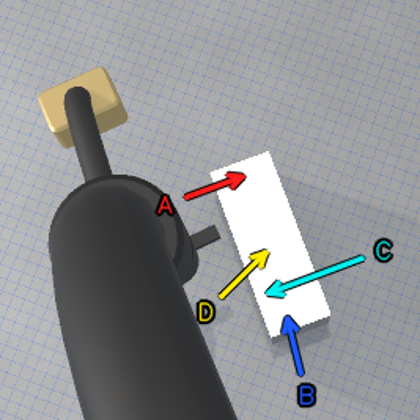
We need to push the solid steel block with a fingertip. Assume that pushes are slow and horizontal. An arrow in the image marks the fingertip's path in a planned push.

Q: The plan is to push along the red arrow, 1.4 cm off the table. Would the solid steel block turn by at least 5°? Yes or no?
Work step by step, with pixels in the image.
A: The push goes from (186, 197) to (242, 176).
In the image, it goes mostly right.
The center of mass is at (270, 249).
The push's line passes above the center of mass.
Pushing right, above the center of mass, turns it clockwise.
Answer: Yes
